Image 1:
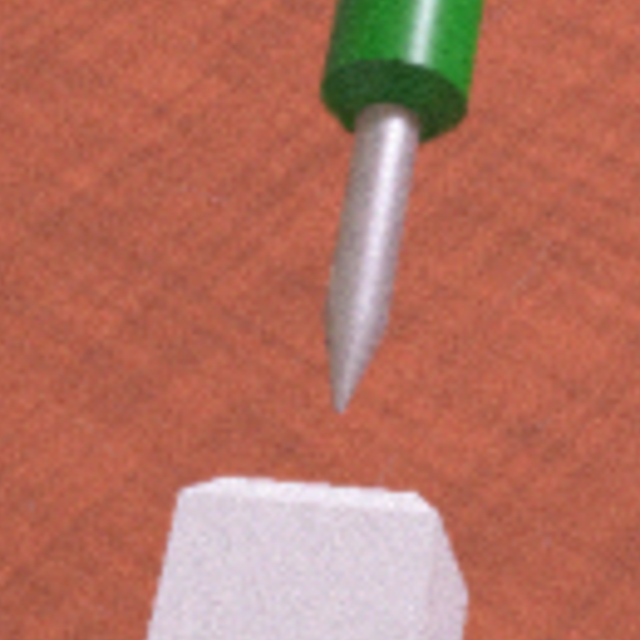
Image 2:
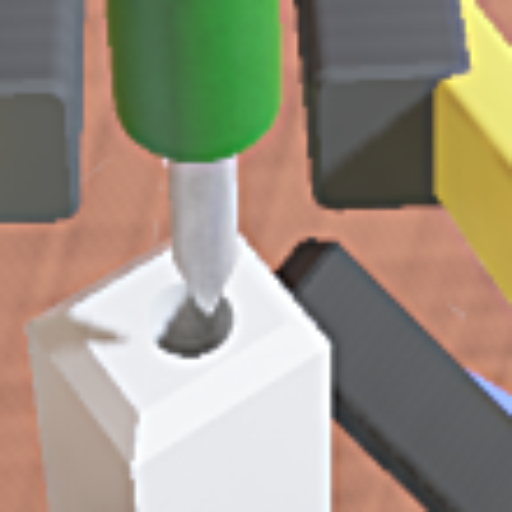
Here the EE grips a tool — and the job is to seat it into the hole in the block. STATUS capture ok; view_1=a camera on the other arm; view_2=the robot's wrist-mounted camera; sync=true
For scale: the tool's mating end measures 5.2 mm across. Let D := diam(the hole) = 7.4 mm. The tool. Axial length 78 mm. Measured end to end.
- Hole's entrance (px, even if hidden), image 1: (341, 511)
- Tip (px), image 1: (338, 411)
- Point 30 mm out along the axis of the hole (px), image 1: (401, 181)
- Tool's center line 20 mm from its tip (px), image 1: (377, 189)
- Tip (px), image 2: (208, 310)
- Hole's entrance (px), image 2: (189, 319)
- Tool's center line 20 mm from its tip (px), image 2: (200, 162)
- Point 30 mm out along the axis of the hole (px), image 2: (176, 93)
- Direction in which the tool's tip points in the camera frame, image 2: [0.05, 0.74, 0.67]
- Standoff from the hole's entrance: 6.6 mm
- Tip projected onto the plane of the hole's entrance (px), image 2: (210, 357)
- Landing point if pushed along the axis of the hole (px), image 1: (324, 490)
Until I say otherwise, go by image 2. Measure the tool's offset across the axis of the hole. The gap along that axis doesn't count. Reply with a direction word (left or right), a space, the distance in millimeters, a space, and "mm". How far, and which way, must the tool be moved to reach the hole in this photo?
left 1.6 mm
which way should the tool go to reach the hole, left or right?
left
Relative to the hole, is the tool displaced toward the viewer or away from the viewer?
Toward the viewer
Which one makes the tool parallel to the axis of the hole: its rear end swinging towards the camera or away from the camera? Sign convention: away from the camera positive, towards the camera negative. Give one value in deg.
1
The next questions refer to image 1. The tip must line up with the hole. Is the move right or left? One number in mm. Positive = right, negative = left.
1.6
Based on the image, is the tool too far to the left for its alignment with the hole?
Yes
